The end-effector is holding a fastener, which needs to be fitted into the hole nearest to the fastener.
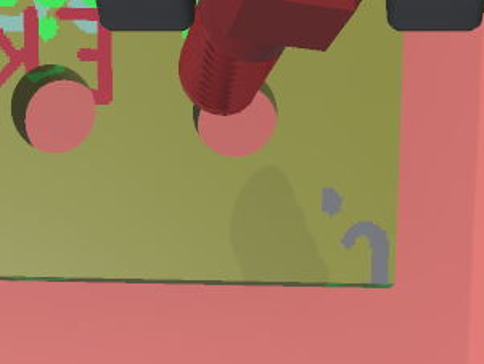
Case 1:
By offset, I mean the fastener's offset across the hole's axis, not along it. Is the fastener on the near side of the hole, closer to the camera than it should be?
No
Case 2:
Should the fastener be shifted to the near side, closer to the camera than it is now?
Yes
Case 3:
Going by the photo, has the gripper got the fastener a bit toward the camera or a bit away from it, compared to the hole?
A bit away from the camera, 2.7 mm.
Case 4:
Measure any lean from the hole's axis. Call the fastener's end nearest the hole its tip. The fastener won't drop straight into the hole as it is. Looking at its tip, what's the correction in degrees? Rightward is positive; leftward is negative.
+16°
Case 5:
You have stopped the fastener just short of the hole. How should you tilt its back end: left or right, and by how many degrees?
Left, 16°
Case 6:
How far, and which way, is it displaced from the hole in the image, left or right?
0.9 mm left
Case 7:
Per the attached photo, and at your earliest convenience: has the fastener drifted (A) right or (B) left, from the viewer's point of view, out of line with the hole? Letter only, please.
B
